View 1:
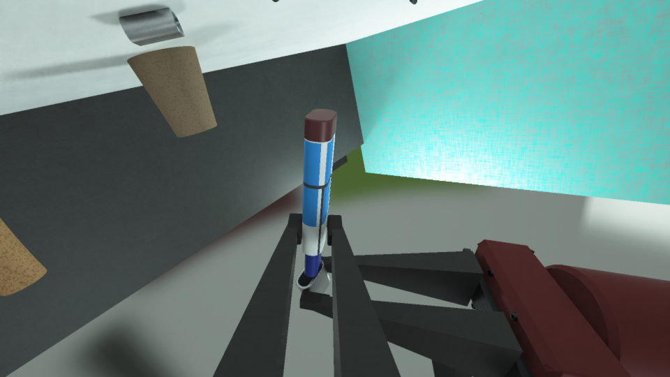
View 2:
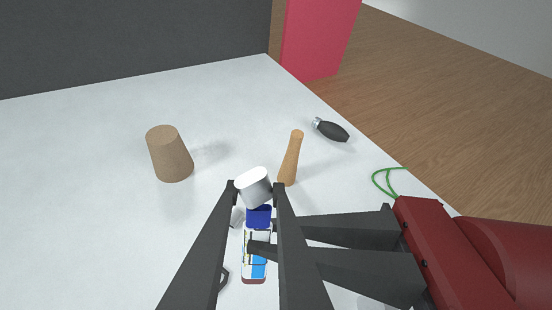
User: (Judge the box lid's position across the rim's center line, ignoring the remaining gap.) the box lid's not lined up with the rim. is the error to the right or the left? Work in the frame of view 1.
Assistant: to the left

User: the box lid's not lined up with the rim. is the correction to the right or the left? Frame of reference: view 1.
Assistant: to the right

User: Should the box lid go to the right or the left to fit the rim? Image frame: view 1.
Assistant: It should go to the right.

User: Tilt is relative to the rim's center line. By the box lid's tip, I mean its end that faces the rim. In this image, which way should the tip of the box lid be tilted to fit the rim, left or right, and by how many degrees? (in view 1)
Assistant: Right, 15 degrees

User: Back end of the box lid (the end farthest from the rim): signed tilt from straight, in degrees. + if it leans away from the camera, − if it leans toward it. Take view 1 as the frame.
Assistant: 16°
